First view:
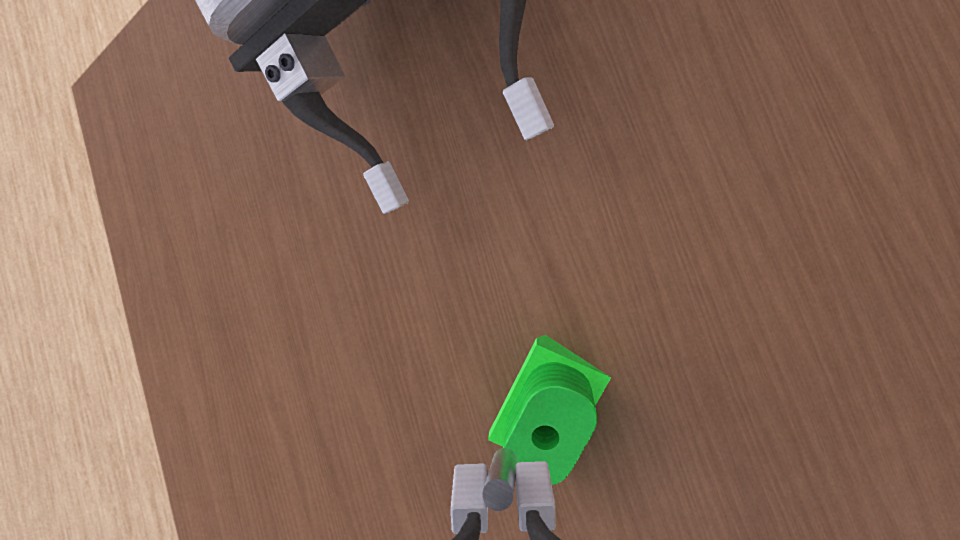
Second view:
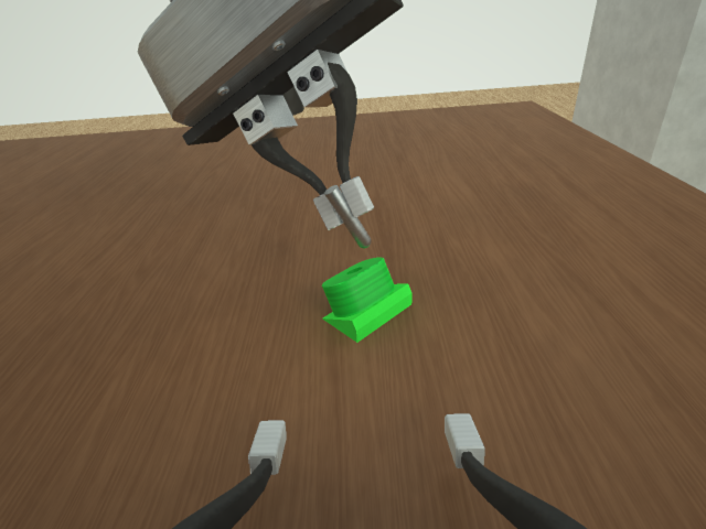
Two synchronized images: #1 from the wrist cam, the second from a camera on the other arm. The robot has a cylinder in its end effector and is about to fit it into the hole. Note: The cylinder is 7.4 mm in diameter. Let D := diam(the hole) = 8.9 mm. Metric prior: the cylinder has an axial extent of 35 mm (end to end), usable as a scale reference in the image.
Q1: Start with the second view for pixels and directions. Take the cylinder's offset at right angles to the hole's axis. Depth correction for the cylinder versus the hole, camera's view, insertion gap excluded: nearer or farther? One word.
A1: farther
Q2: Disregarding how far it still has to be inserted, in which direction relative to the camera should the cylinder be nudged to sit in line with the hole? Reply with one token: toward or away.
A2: away
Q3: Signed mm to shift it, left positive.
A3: 10.8 mm
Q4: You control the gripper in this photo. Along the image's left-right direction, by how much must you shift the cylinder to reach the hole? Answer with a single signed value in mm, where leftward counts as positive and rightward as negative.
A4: +10.8 mm
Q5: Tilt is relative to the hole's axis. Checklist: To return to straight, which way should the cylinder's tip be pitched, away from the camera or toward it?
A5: The tip should be pitched 18° toward the camera.
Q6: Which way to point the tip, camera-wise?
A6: Toward the camera.
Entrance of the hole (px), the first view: [545, 437]
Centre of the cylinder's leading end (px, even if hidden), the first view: [505, 457]
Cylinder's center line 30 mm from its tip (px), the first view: [499, 488]
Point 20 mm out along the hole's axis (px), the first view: [546, 478]
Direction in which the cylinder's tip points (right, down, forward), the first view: [0.09, 0.10, 0.99]
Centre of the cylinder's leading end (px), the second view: [367, 246]
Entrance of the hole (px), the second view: [354, 270]
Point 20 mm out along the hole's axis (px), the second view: [340, 235]
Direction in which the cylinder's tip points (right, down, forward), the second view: [0.50, 0.73, 0.47]
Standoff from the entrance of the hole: 0.0102 m
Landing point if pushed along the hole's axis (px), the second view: [374, 264]
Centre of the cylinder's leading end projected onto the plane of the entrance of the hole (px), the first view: [507, 438]
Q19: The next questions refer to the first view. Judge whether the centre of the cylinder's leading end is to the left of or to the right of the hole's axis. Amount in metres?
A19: Left, 0.0120 m
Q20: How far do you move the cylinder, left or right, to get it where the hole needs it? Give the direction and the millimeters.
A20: 12.0 mm right
